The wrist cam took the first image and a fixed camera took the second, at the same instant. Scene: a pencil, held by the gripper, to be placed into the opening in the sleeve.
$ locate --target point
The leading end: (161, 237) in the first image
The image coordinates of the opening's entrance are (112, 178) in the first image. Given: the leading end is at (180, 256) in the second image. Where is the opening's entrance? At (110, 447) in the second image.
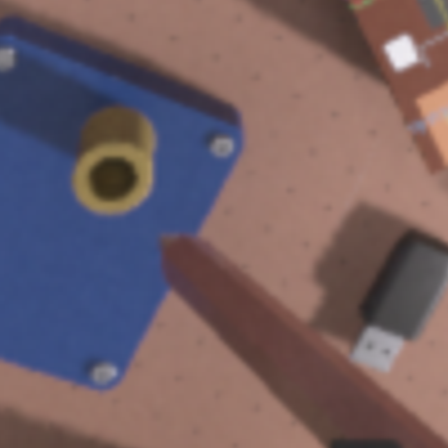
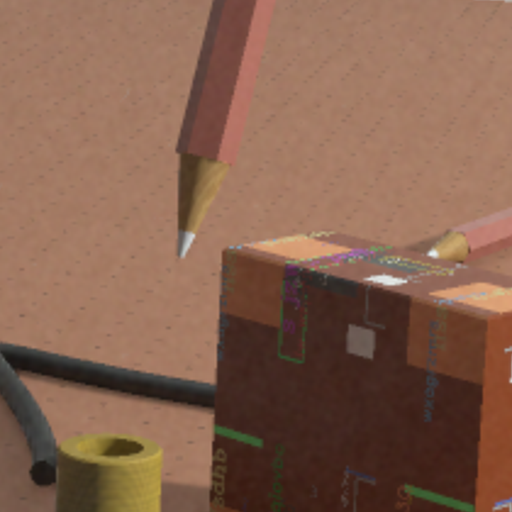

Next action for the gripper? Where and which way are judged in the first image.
Swing the pencil's rear end 14.7° left and 12.7° to the far side, pivoting on its leading end. Move the pencil 11.0 mm left and 2.1 mm to the far side. Then slide it straight in.
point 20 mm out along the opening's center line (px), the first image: (107, 219)
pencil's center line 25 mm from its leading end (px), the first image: (197, 271)
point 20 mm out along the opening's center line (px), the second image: (115, 332)
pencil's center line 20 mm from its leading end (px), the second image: (208, 142)
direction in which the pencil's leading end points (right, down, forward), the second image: [-0.22, 0.97, -0.12]
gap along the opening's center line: 32.3 mm
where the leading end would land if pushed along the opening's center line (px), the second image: (171, 441)
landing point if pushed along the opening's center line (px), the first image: (163, 170)
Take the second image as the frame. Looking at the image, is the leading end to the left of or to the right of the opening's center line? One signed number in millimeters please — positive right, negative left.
10.2
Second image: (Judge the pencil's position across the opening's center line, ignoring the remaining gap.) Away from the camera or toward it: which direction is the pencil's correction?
Toward the camera.
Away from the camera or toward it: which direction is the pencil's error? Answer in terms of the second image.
Away from the camera.
